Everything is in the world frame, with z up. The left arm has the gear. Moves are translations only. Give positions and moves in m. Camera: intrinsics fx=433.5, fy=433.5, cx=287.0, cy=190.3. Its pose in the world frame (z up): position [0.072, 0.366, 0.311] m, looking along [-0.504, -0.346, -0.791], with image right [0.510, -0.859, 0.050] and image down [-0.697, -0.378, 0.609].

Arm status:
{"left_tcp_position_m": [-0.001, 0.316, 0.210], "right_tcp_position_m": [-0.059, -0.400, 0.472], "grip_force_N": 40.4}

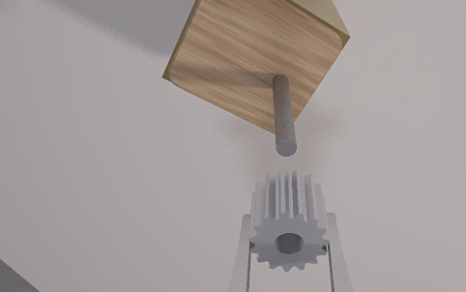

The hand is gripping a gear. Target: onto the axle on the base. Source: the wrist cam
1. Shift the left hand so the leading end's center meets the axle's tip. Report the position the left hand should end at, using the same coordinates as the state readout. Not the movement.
[0.000, 0.315, 0.181]

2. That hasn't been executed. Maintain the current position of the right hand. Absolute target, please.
[-0.059, -0.400, 0.472]
